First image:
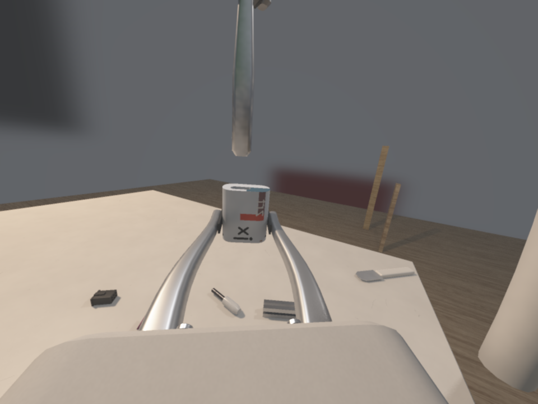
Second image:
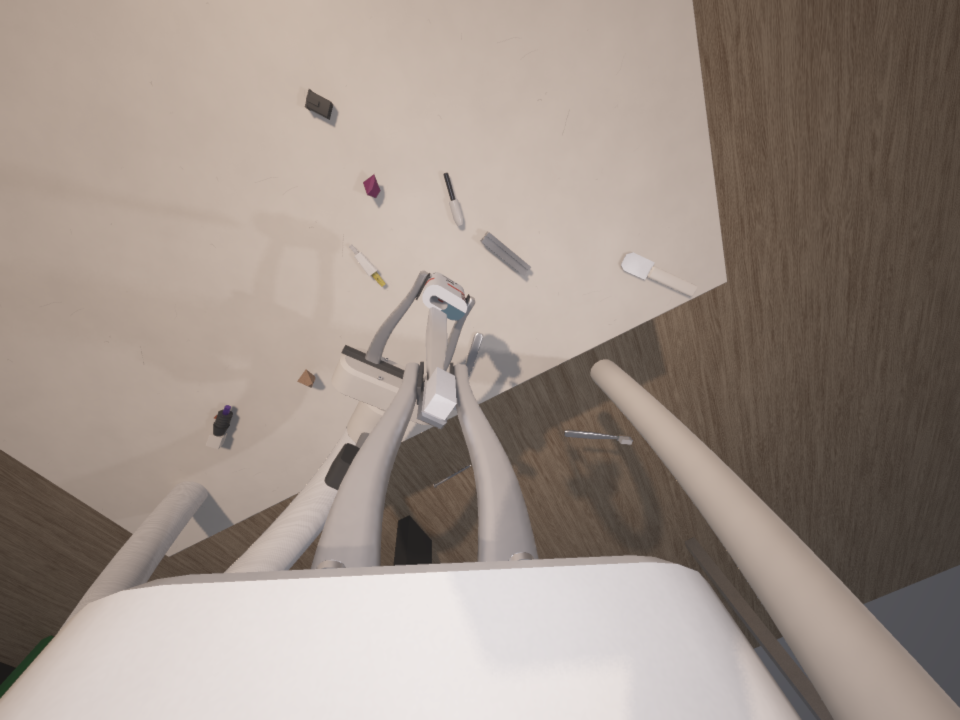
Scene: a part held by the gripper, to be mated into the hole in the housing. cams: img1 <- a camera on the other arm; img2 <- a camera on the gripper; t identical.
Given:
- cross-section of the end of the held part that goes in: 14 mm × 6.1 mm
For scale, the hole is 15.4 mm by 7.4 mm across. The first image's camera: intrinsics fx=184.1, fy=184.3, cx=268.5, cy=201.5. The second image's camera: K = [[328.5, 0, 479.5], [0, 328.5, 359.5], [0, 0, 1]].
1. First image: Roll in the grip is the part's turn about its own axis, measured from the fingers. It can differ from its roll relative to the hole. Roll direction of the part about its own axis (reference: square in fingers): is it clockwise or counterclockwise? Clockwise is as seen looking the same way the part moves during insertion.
clockwise
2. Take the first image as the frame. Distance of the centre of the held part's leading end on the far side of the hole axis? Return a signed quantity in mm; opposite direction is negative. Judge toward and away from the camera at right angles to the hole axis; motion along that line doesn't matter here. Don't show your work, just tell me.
0
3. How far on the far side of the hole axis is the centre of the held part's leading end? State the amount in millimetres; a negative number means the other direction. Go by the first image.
0
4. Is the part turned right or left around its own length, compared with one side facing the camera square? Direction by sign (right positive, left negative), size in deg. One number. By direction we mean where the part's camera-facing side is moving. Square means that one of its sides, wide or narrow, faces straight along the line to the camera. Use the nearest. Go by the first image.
-5
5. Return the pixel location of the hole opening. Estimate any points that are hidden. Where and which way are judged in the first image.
(240, 187)
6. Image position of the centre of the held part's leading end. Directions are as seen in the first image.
(241, 156)
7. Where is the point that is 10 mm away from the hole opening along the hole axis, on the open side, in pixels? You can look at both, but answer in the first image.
(240, 175)
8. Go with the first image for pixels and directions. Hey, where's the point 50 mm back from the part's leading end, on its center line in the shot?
(243, 76)
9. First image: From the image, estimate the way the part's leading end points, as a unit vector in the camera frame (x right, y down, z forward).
[-0.08, 0.94, 0.32]
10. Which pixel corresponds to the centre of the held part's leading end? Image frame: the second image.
(438, 312)
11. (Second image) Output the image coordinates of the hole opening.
(438, 302)
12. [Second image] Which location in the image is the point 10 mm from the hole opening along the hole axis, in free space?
(438, 306)
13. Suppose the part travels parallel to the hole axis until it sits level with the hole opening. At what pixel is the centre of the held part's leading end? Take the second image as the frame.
(438, 302)
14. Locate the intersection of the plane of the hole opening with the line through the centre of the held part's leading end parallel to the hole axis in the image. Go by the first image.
(240, 187)
